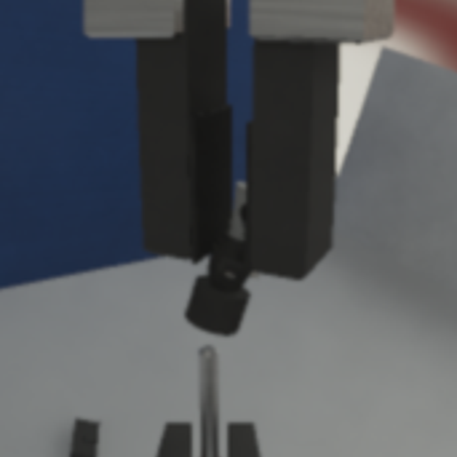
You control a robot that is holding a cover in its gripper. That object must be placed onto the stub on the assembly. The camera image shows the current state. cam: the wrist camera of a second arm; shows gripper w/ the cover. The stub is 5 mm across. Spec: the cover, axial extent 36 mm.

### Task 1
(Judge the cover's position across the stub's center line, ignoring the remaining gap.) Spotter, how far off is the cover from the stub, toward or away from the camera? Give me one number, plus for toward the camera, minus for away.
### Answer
-5 mm
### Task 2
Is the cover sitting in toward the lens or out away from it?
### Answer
out
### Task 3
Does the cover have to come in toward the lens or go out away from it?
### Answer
in
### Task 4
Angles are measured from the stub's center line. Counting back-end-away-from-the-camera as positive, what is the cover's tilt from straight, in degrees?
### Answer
5 degrees
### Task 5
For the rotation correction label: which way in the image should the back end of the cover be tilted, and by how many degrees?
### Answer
Left, 18°
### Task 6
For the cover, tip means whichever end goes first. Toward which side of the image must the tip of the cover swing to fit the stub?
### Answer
Right
